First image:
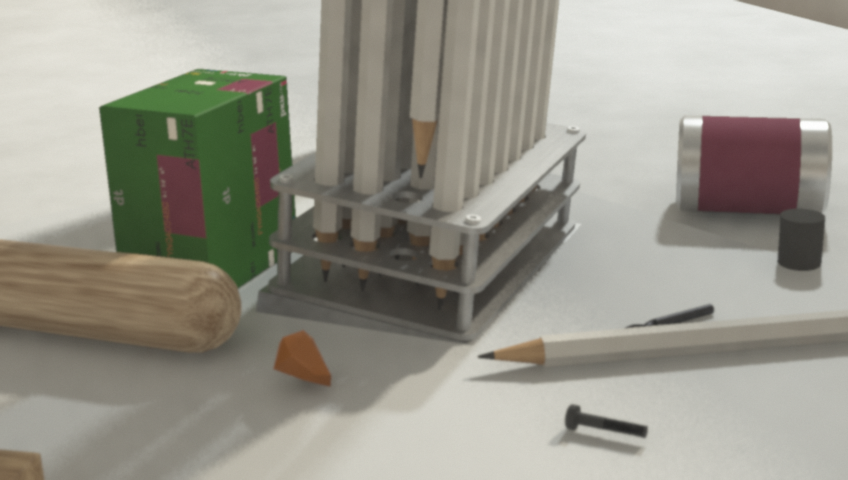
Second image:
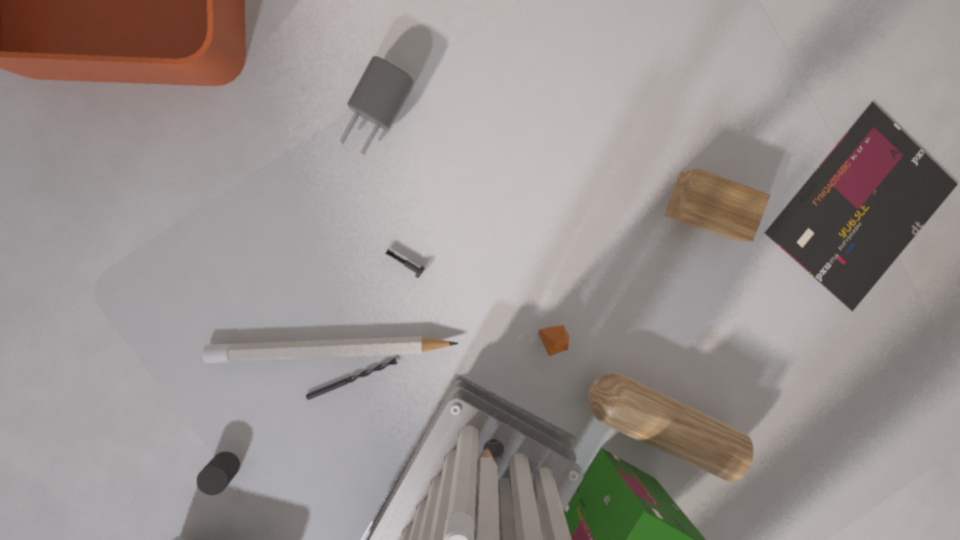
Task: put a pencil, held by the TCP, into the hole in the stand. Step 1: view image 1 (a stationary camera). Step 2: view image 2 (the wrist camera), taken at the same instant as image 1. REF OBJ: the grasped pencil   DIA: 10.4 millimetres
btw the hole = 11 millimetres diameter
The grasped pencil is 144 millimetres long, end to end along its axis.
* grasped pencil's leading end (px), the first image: (420, 177)
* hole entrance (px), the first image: (407, 197)
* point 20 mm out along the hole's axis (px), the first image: (411, 142)
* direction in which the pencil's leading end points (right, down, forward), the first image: [-0.07, 0.93, 0.36]
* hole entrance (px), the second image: (493, 449)
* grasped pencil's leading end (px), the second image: (486, 447)
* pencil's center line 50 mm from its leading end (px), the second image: (485, 496)
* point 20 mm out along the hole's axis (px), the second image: (494, 465)
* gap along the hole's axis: 9 mm
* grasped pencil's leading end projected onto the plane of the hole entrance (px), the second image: (486, 441)
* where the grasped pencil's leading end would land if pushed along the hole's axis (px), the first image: (419, 201)

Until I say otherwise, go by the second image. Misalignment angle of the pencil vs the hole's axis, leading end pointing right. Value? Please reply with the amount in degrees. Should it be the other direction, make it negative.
1

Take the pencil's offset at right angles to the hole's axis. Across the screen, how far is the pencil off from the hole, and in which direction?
4 mm to the left

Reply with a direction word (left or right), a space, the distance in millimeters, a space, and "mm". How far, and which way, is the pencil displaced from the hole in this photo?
left 4 mm

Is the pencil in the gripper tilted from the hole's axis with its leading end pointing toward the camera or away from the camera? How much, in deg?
toward, 2°

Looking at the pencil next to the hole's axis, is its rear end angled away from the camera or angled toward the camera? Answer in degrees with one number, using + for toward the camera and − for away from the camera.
-2

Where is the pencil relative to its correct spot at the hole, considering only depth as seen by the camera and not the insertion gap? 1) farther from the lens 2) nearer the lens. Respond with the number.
2

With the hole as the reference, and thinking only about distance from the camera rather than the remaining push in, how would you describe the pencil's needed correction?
Further from the camera
